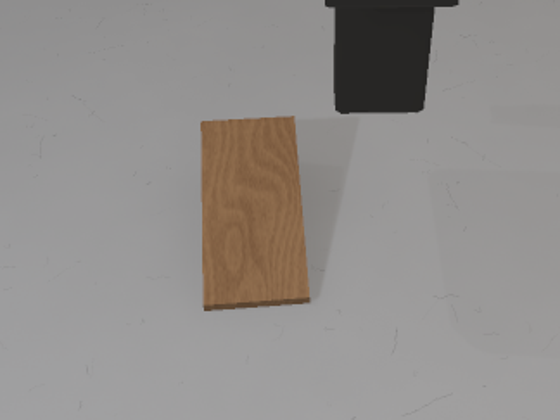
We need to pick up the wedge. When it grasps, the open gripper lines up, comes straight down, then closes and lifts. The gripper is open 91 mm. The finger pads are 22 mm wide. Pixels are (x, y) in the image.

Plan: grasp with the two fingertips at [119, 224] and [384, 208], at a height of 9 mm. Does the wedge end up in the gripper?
Yes.
